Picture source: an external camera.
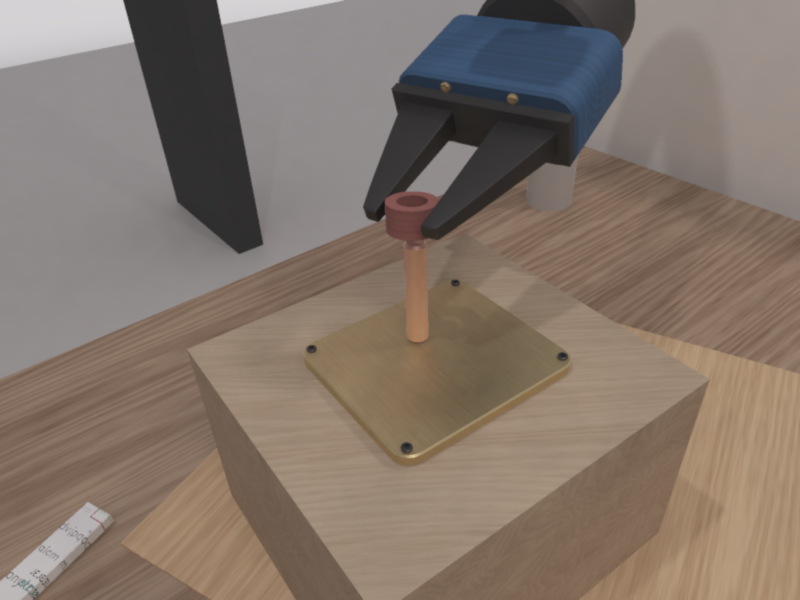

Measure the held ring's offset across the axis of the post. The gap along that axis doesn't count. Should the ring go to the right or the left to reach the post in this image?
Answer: The right
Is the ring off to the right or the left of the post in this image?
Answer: The left
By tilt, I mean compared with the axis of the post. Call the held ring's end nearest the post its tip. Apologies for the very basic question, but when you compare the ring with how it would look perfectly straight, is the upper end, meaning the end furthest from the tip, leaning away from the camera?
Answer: Yes
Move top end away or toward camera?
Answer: toward
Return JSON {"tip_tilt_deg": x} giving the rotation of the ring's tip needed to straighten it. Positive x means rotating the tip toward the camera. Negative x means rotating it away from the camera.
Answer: {"tip_tilt_deg": -6}
